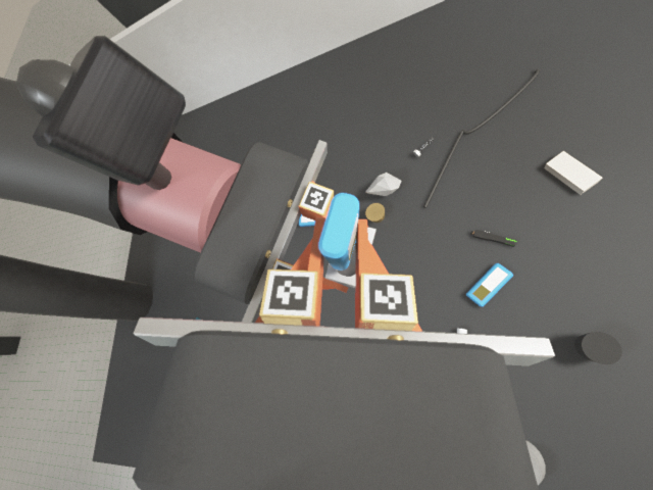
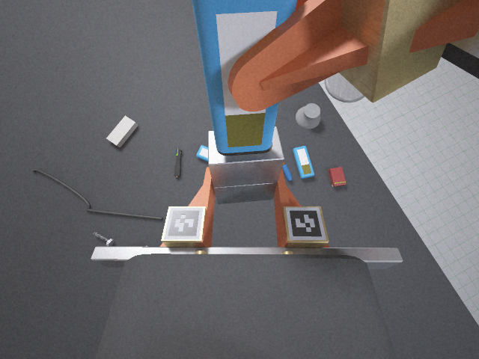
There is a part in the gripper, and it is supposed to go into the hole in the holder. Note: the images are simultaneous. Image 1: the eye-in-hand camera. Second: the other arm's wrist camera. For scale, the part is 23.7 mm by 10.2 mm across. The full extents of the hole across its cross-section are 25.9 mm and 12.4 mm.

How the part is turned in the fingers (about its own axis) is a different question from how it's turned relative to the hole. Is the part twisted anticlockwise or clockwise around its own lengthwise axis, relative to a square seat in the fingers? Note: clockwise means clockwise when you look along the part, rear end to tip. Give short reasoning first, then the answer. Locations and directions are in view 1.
Across its tip, its midline runs from [337, 246] to [350, 250]
Square in the fingers, that would run from [336, 248] to [350, 248]
So it's rolled about 14° clockwise
Final answer: Clockwise
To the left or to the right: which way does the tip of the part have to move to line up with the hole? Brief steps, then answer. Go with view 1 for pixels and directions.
Tip at [343, 248], hole at [350, 253]
Gap along the axis ≈ 4.5 mm
Pushed straight in, it lands at [343, 249]
Its miss has a component of 6.7 px to the left
Scale that way ≈ 1.82 px/mm
Offset = 6.7 / 1.82 = 3.7 mm
Final answer: Right
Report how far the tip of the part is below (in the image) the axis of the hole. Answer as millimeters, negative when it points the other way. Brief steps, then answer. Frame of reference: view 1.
Tip at [343, 248], hole at [350, 253]
Gap along the axis ≈ 4.5 mm
Pushed straight in, it lands at [343, 249]
Its miss has a component of 3.4 px toward the top of the picture
Scale that way ≈ 1.8 px/mm
Offset = 3.4 / 1.8 = 1.9 mm
Final answer: -1.9
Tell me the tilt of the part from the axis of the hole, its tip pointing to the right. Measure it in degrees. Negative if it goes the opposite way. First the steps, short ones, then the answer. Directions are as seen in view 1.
Tip at [343, 248]
50 mm back along its center line: [339, 227]
If it were straight, that would be at [338, 227]
The difference has a component of 0.6 px to the right
At about 2.72 px/mm, that's 0.6 / 2.72 = 0.2 mm
Its rear end leans asin(0.2 / 50) = 0° that way
Final answer: 0
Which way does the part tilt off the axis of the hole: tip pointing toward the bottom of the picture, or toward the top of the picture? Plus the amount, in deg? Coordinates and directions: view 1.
0°
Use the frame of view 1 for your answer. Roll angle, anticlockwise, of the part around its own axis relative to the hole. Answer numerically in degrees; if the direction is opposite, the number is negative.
0
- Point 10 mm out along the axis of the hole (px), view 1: [350, 250]
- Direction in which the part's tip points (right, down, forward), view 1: [0.09, 0.17, 0.98]
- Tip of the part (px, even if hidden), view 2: [243, 144]
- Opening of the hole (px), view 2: [244, 144]
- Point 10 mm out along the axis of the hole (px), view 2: [244, 128]
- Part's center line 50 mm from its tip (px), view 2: [244, 4]
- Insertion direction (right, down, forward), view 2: [0.01, 0.51, 0.86]
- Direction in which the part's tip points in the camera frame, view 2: [0.01, 0.51, 0.86]
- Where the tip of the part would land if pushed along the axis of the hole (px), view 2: [243, 151]
